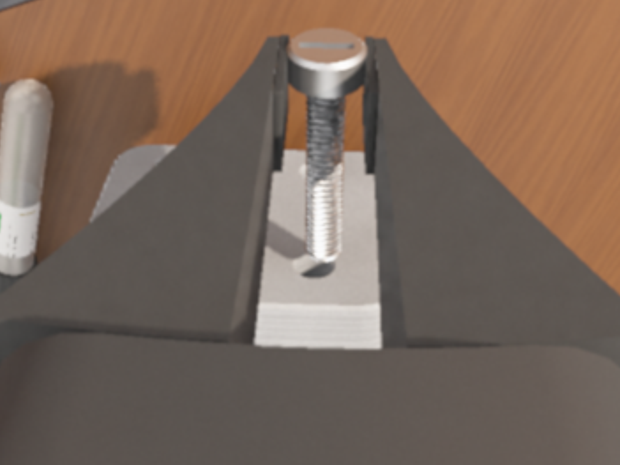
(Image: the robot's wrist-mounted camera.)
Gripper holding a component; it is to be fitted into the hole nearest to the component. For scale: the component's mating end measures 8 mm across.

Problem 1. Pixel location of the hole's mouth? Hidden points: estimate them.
(314, 265)
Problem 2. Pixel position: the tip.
(322, 250)
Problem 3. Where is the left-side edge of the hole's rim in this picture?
(295, 264)
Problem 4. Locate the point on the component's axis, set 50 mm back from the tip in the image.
(326, 58)
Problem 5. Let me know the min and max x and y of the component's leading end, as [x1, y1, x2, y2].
[305, 239, 340, 262]
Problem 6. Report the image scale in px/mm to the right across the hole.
4.5
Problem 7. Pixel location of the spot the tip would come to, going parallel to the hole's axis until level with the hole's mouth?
(322, 267)
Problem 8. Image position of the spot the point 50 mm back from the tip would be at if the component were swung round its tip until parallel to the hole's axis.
(328, 48)
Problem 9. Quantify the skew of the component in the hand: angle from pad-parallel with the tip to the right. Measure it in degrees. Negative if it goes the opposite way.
0
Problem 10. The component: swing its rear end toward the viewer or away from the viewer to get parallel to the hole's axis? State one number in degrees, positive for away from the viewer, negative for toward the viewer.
5
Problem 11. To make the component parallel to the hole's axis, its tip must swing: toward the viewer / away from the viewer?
Toward
